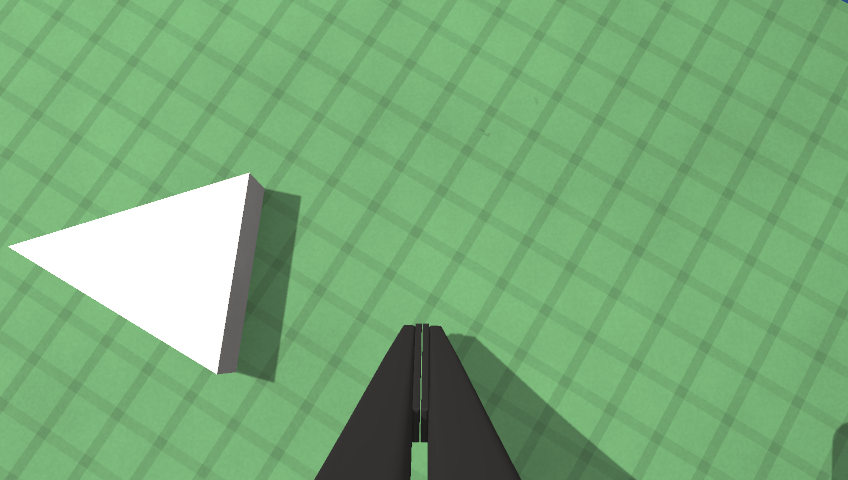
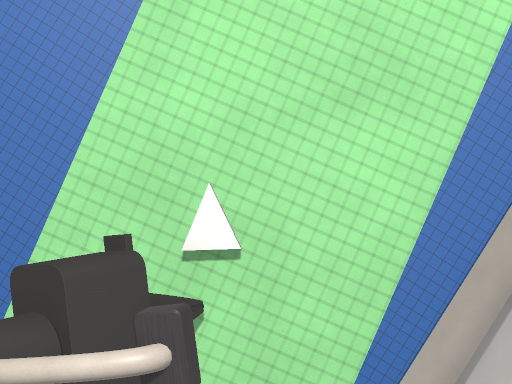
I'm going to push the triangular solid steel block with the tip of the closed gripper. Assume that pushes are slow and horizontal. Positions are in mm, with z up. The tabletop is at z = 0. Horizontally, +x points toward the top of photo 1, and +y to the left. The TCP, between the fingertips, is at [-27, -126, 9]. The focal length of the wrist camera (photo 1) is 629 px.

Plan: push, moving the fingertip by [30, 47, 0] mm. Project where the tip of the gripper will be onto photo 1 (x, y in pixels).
[217, 207]

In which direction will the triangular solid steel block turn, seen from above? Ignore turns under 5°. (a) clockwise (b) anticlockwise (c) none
b
